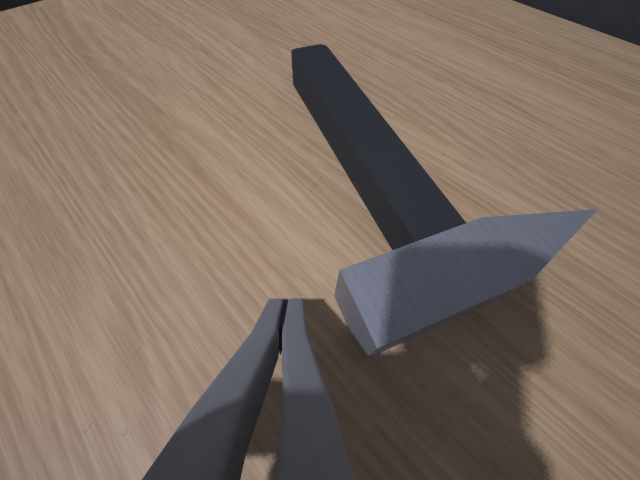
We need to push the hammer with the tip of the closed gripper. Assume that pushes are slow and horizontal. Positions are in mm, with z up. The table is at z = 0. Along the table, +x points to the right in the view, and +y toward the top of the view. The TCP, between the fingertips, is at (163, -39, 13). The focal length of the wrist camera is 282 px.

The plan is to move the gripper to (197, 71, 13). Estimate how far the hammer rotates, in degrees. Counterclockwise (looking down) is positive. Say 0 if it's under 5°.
-27
